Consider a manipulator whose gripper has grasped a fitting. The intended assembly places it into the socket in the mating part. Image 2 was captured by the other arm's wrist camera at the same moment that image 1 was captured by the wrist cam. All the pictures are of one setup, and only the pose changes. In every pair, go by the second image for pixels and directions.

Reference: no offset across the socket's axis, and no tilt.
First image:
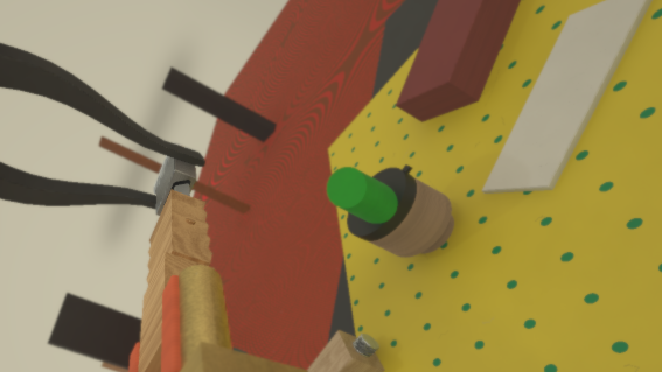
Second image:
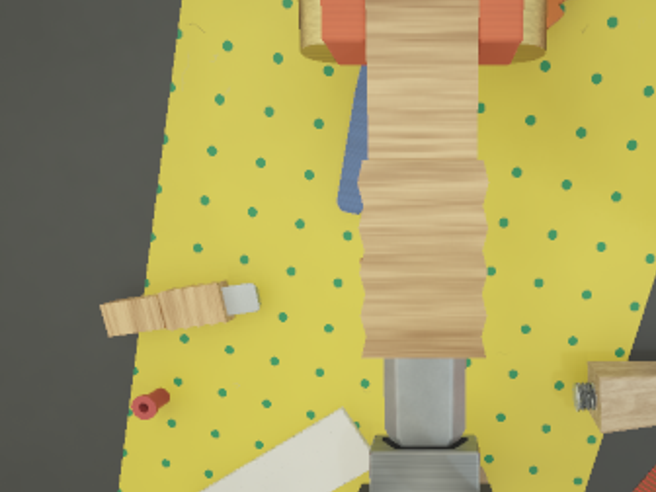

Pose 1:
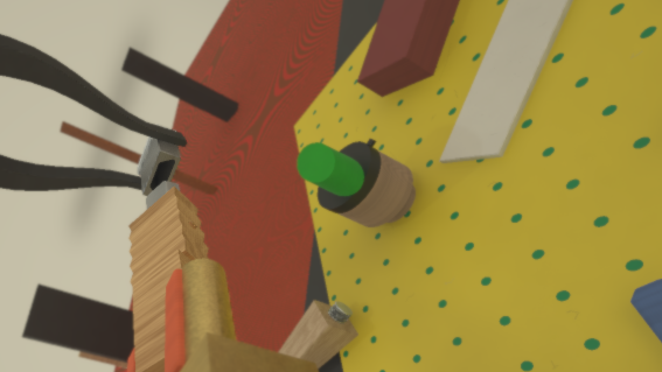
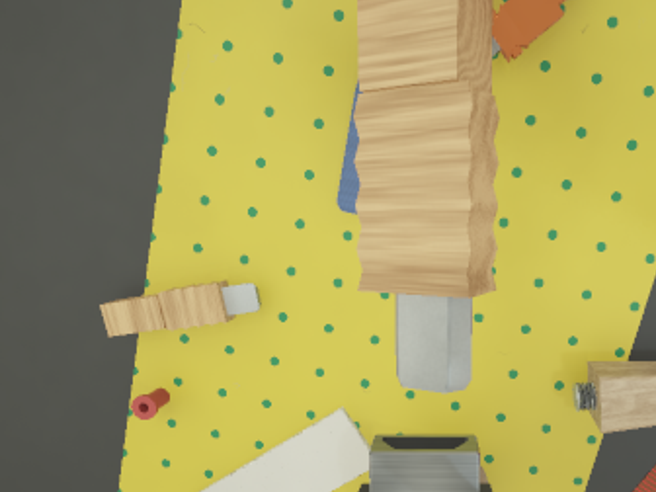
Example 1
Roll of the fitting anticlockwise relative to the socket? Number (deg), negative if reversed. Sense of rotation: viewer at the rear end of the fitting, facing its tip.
-26

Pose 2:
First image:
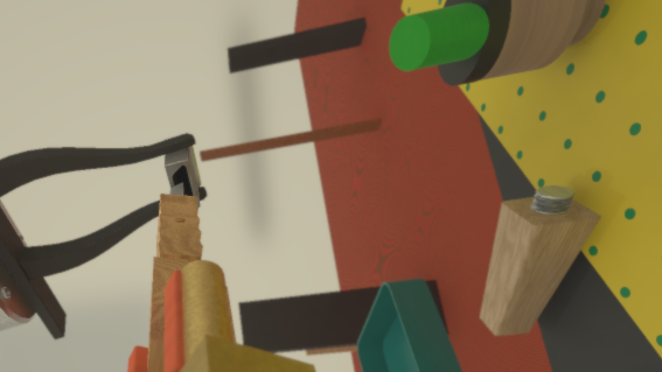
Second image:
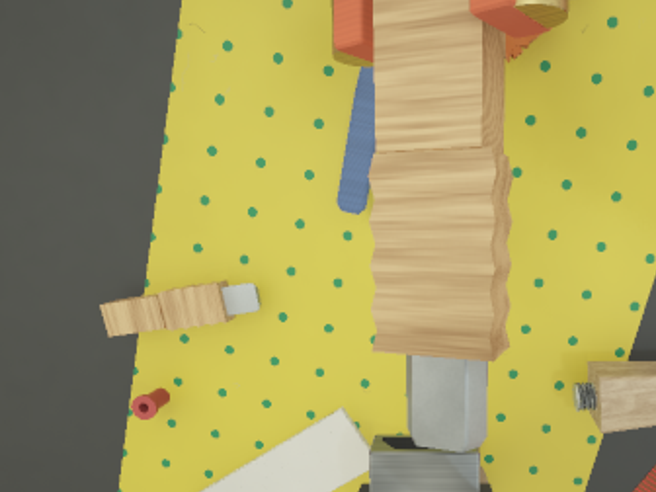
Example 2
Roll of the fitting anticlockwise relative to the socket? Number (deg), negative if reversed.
-20

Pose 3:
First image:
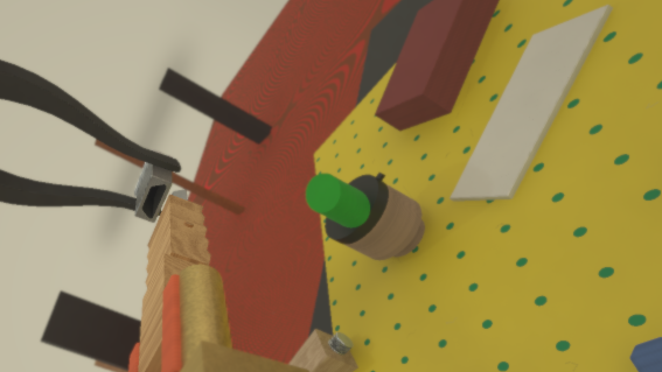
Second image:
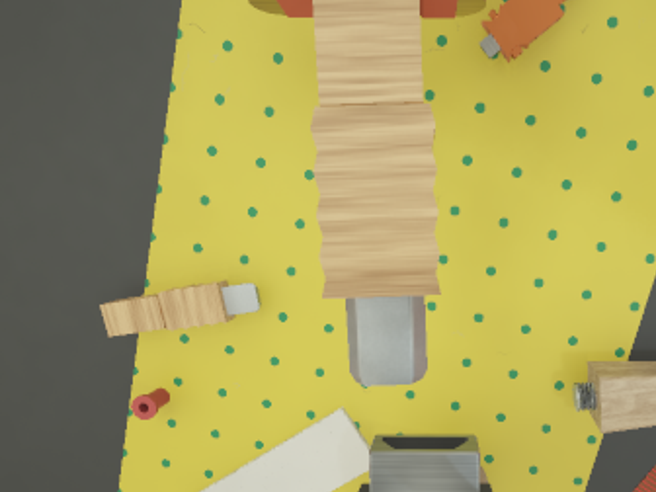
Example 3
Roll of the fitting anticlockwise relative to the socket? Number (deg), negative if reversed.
1

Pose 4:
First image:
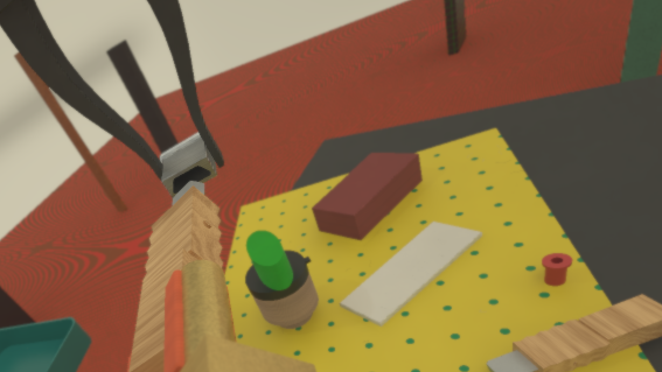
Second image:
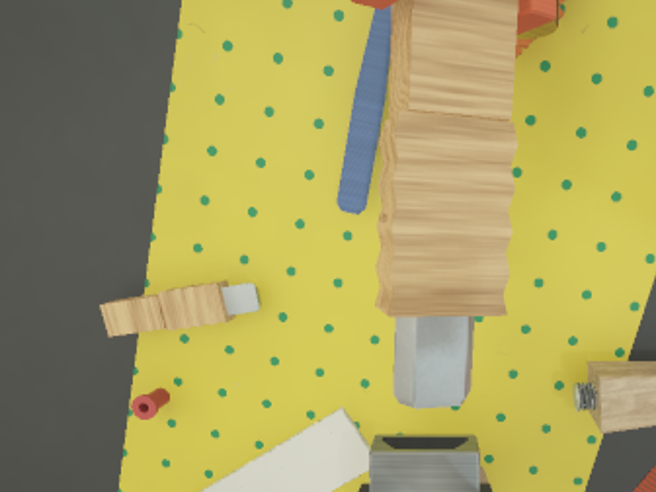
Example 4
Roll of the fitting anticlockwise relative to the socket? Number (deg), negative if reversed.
18

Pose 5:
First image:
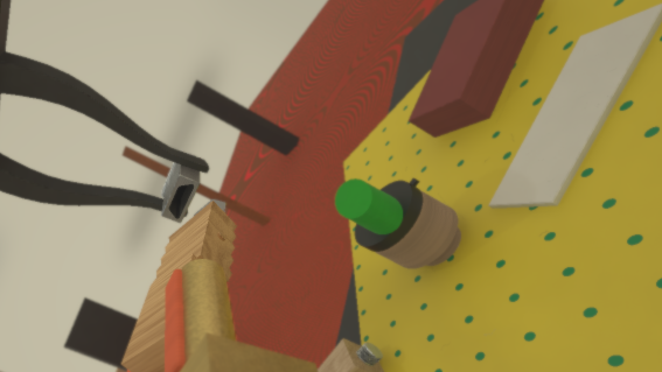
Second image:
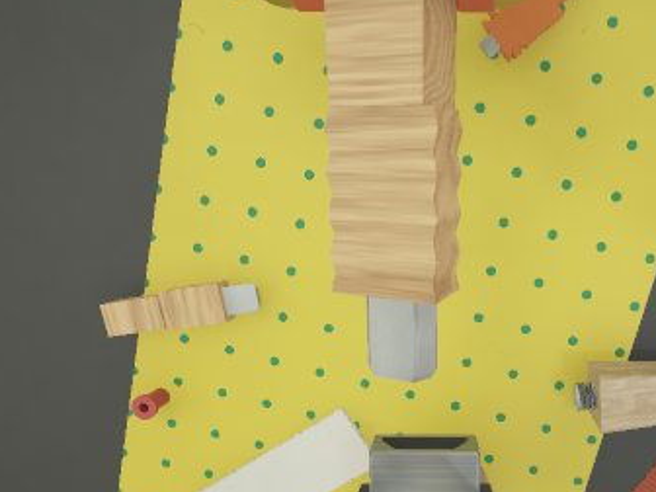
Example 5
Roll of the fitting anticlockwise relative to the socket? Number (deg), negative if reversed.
-22
